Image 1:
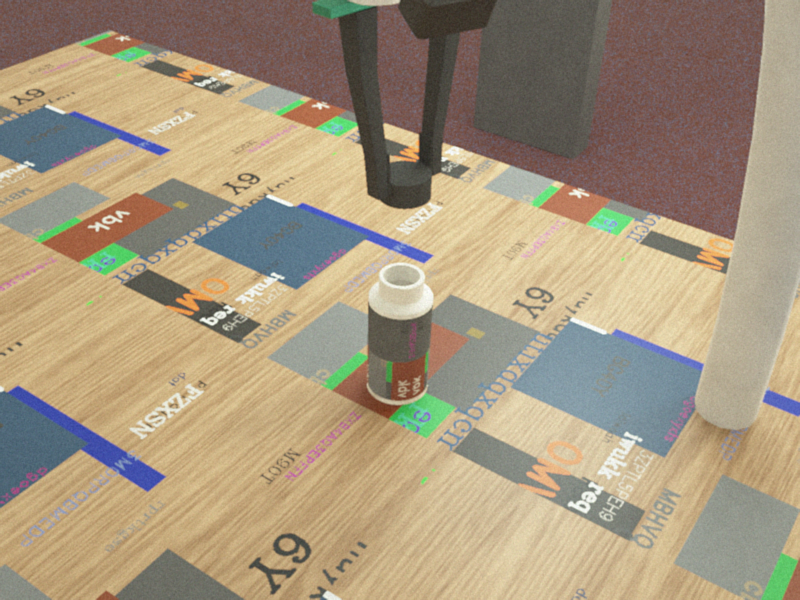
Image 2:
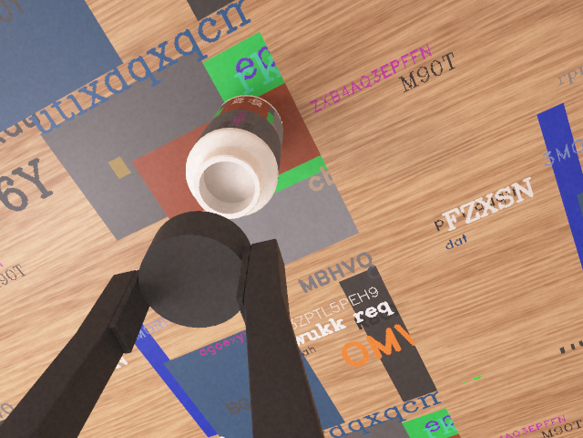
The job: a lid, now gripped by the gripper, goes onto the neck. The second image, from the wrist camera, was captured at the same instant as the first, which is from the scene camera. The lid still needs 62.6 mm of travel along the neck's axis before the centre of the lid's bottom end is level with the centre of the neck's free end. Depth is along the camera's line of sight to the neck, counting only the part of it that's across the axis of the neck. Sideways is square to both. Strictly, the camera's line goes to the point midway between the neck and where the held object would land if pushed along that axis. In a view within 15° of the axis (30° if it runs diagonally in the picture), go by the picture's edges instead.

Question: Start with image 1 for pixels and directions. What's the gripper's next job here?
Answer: It's lined up and straight, so push it straight on.
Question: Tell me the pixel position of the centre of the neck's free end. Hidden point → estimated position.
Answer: [401, 275]
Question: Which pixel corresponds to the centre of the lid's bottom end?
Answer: [404, 196]
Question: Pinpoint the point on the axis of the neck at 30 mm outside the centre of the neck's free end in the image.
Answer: [403, 238]
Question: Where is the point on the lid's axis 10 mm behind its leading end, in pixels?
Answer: [404, 182]
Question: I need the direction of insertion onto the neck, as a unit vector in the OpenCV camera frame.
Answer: [-0.03, 0.80, 0.60]
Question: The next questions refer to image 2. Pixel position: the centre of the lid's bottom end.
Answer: [202, 256]
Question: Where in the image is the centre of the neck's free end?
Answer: [226, 188]
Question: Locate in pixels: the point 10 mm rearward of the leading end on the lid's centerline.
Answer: [197, 272]
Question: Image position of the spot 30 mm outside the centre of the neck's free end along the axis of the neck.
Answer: [216, 215]
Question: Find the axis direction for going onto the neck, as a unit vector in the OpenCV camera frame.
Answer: [0.02, -0.42, 0.91]
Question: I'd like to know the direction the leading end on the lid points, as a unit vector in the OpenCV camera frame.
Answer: [0.00, -0.45, 0.90]
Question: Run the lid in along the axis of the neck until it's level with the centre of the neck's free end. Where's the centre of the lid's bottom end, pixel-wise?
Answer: [227, 188]
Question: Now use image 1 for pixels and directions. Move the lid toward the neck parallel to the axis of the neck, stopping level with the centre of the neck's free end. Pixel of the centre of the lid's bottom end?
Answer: [401, 275]
